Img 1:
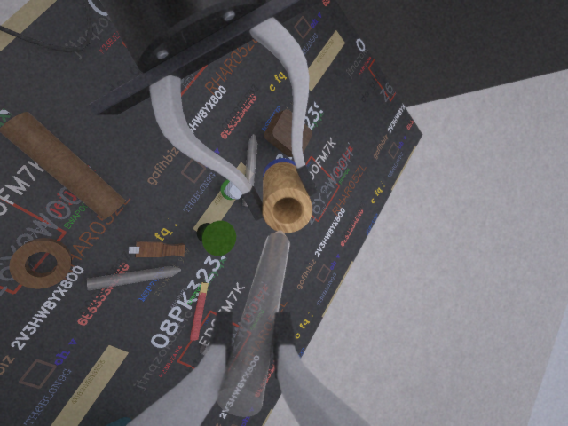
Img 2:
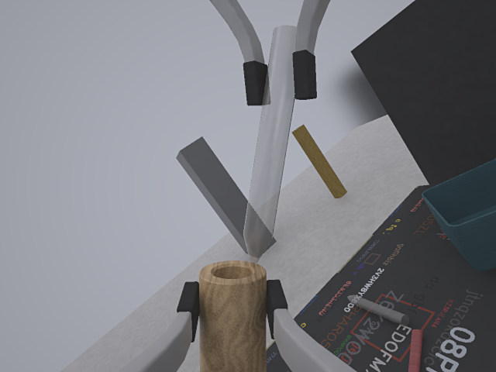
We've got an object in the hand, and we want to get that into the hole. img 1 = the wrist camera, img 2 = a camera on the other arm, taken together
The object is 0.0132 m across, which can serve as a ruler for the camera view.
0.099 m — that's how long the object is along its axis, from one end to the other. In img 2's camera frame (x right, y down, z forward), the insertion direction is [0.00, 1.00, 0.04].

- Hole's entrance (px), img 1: (287, 211)
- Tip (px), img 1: (280, 232)
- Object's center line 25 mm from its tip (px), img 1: (274, 257)
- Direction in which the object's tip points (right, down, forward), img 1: [0.11, -0.43, 0.89]
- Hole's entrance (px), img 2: (232, 270)
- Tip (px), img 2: (253, 261)
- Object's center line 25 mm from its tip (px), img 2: (262, 207)
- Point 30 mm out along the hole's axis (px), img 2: (232, 198)
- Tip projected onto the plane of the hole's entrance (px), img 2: (253, 262)
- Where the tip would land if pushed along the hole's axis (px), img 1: (280, 232)
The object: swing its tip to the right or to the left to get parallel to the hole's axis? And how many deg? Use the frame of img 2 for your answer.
Right, 8°
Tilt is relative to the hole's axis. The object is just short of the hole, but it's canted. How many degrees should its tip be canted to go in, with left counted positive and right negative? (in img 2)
-8°
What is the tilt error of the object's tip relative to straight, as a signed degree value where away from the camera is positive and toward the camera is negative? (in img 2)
+5°
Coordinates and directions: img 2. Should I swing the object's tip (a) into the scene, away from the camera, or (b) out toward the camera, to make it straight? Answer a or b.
b
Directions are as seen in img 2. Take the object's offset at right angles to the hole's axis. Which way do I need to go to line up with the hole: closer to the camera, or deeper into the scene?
Closer to the camera.
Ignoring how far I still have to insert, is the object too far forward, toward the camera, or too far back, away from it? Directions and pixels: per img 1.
It's too far back.
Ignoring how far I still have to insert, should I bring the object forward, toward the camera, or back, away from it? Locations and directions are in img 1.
I should bring it forward.
